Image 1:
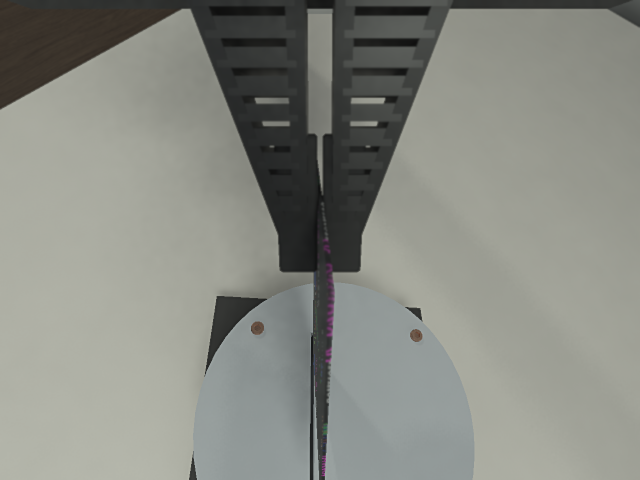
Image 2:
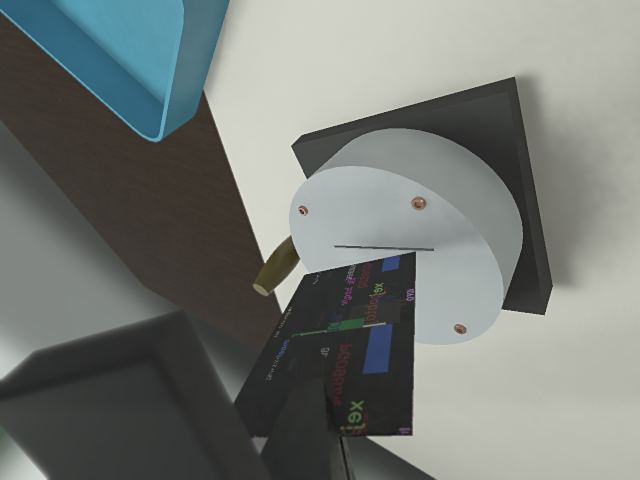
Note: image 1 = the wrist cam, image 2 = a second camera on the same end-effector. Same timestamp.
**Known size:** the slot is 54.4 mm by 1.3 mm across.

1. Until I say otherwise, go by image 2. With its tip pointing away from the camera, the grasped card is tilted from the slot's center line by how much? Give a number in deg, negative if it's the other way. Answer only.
24
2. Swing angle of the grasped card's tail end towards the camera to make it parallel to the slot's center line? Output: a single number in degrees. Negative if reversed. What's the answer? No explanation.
-24
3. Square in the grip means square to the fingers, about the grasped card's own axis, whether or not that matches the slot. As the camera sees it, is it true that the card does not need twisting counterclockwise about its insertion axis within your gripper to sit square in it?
Yes
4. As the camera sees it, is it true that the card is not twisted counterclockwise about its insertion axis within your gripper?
No
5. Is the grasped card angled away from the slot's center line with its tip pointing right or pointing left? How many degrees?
Left, 10°
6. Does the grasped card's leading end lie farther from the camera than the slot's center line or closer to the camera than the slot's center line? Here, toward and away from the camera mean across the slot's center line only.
Farther
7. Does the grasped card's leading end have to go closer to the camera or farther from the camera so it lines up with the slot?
Closer
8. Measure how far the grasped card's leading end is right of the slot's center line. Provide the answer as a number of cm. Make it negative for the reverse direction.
-0.37
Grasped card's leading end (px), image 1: [317, 414]
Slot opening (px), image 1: [312, 401]
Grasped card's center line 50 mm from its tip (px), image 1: [319, 318]
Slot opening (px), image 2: [378, 248]
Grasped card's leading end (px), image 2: [356, 264]
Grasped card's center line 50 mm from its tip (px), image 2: [333, 337]
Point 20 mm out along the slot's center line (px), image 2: [357, 276]
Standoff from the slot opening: 1.22 cm
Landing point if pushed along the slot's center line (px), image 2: [369, 247]
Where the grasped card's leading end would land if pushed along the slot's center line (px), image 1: [311, 416]
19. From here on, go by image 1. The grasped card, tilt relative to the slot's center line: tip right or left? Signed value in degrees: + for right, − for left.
9
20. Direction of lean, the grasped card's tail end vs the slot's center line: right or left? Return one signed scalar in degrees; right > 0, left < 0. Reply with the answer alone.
-9
